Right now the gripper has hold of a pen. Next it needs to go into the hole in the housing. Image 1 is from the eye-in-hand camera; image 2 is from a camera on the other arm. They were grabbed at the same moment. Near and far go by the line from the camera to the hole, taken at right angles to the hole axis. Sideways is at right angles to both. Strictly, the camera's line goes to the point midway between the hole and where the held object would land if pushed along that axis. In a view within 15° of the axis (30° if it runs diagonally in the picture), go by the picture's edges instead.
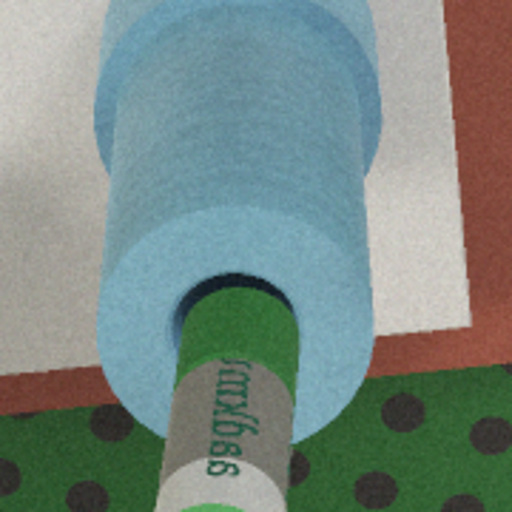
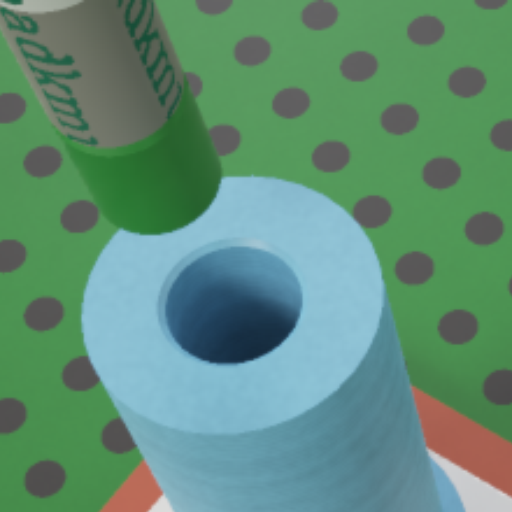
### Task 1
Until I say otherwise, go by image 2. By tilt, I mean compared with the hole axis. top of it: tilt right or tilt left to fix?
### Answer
right
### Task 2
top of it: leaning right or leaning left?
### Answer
left
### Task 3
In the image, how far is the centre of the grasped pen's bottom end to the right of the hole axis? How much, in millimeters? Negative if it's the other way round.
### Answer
-1.6
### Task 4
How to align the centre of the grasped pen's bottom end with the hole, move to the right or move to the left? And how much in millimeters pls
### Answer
1.6 mm right
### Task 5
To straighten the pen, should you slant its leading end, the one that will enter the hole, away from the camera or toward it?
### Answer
toward
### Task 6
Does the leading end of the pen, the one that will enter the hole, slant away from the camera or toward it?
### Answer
away
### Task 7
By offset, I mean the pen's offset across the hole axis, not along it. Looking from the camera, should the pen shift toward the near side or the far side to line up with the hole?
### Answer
Near side
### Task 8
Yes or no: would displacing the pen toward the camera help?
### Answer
Yes
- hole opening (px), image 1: (234, 333)
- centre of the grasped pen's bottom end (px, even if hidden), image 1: (241, 333)
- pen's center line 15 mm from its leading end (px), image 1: (229, 435)
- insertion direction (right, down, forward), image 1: [0.05, -0.50, 0.86]
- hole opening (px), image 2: (232, 301)
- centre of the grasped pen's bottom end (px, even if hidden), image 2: (160, 185)
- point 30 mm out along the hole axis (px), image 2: (123, 25)
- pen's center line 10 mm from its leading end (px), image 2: (120, 102)
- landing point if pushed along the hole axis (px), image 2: (192, 261)
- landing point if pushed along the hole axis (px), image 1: (242, 278)
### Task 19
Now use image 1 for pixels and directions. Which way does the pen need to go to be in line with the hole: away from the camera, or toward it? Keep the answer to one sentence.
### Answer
It needs to go away from the camera.
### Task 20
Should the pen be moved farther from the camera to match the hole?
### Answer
Yes
